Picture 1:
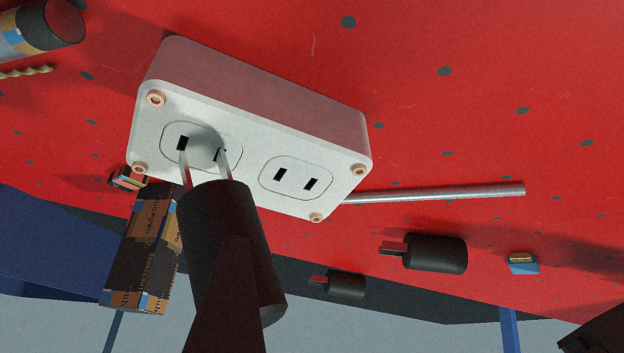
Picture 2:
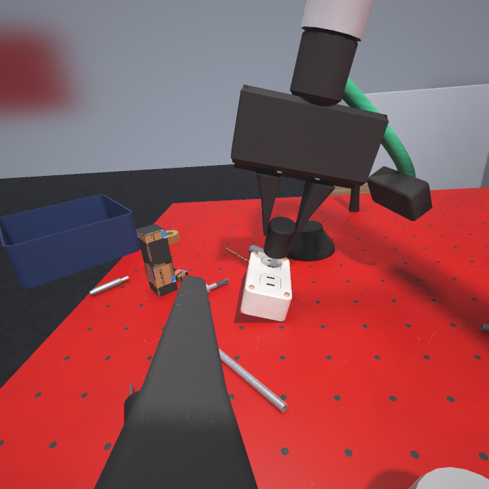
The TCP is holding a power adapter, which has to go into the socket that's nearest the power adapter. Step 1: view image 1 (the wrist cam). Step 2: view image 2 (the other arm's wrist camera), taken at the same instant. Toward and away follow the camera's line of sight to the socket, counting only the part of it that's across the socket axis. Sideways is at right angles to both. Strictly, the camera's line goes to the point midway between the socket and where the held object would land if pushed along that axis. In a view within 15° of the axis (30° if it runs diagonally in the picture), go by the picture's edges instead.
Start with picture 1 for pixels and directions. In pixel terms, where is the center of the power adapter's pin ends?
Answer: [200, 154]
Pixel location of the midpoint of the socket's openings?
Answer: [201, 149]
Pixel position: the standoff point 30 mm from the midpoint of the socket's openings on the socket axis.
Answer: [182, 222]
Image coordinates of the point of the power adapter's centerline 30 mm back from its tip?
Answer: [222, 234]
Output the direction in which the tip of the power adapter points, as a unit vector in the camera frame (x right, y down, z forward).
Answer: [-0.35, -0.82, 0.45]
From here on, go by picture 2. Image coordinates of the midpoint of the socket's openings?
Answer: [271, 263]
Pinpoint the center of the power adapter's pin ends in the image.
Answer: [272, 261]
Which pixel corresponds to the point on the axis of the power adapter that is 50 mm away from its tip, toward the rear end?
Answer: [281, 229]
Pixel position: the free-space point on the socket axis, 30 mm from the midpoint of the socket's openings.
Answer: [277, 239]
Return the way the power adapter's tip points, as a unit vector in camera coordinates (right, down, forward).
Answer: [-0.12, 0.64, 0.76]
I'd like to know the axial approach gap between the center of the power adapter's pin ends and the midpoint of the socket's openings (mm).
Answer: 2.9 mm
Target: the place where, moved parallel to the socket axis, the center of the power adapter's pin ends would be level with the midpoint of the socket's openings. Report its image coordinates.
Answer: [271, 263]
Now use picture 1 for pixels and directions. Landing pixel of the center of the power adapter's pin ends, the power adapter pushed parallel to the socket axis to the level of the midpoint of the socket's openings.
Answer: [202, 148]
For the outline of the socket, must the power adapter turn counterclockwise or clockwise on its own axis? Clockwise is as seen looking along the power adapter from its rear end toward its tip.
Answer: clockwise
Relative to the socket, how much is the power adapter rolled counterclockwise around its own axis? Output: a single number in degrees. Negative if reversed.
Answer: 6.9
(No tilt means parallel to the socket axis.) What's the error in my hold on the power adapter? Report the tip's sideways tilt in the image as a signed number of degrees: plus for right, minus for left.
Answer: -22.8°
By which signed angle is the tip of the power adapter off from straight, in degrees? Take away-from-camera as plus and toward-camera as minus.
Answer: -3.5°
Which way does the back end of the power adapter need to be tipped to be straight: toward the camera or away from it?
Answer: The back end needs to be tipped toward the camera.
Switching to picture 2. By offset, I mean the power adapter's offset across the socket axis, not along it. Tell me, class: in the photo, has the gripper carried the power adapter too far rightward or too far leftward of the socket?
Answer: It has carried it too far rightward.
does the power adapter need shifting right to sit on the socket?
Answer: no
